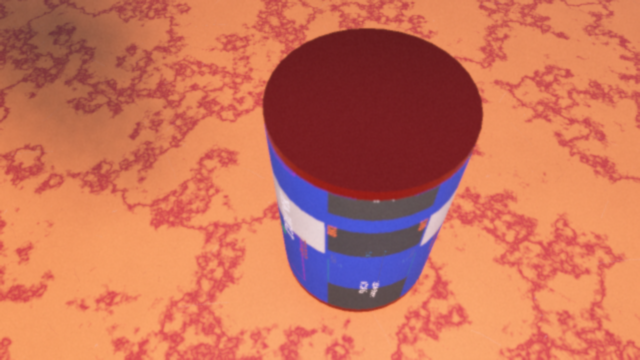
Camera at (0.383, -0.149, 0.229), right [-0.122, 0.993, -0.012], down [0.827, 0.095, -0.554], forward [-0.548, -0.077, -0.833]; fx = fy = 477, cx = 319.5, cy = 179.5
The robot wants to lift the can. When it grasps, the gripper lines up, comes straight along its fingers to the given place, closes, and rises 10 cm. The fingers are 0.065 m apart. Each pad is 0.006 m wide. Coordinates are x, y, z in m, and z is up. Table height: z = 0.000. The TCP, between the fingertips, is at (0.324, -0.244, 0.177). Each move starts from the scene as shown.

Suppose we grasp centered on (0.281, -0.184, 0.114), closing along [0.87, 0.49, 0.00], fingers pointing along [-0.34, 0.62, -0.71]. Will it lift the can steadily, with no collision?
No

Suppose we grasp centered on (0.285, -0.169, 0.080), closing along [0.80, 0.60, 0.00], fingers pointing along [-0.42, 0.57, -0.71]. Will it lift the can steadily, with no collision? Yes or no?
No
